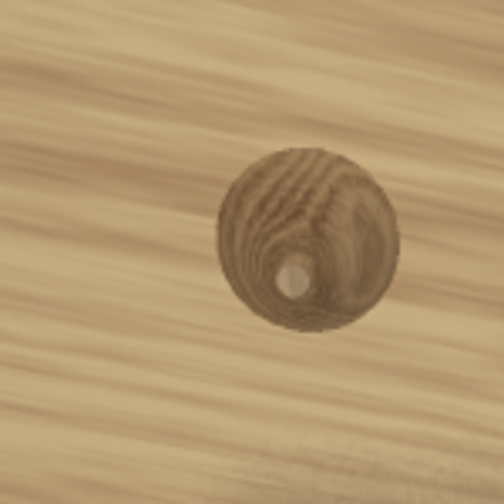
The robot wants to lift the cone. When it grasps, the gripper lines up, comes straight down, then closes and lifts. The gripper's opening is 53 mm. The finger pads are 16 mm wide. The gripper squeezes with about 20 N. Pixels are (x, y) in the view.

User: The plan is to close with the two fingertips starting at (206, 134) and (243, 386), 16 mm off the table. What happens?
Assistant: It slips out as the fingers close.
